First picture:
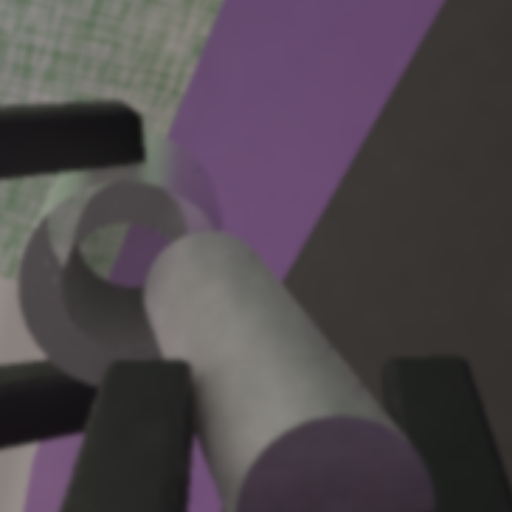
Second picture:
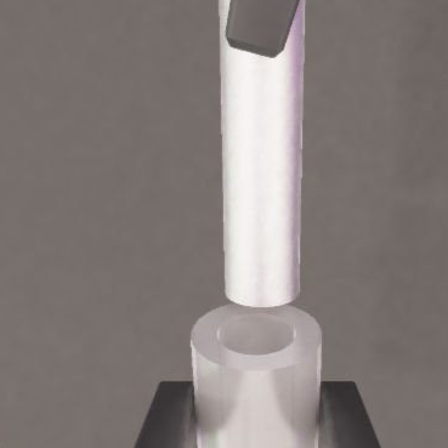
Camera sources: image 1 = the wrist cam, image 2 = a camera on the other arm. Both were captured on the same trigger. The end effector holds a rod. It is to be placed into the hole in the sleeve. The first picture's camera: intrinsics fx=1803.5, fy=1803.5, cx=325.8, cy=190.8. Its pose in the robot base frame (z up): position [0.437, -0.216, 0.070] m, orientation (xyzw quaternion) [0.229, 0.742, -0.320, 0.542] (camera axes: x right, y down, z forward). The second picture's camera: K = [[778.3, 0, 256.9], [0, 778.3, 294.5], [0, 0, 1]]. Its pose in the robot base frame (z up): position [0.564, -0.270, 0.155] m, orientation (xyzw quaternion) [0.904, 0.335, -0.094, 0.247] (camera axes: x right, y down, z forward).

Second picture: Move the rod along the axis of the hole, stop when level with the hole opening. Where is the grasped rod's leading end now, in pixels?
(262, 307)
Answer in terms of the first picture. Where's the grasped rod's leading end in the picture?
(208, 294)
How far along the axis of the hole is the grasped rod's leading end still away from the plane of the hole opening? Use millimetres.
3.2 mm
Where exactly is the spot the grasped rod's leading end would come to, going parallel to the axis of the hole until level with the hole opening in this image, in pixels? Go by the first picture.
(207, 287)
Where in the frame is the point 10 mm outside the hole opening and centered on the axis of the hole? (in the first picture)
(122, 307)
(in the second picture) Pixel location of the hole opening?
(256, 333)
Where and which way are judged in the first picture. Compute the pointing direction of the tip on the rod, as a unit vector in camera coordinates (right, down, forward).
[-0.18, -0.14, 0.97]
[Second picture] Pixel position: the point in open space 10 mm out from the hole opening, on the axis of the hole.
(255, 278)
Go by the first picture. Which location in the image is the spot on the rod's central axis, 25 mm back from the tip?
(242, 353)
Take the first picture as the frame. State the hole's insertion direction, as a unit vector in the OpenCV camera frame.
[-0.08, -0.14, 0.99]
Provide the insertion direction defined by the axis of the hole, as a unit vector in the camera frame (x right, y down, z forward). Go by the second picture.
[0.01, 0.87, 0.49]
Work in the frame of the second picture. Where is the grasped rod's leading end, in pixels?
(262, 291)
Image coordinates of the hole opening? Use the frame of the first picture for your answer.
(125, 286)
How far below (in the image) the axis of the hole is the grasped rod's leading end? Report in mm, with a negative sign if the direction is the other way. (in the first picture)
0.3
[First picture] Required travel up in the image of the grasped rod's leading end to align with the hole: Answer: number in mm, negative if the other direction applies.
0.3
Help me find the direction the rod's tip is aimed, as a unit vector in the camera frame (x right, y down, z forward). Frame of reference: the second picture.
[0.00, 0.91, 0.40]
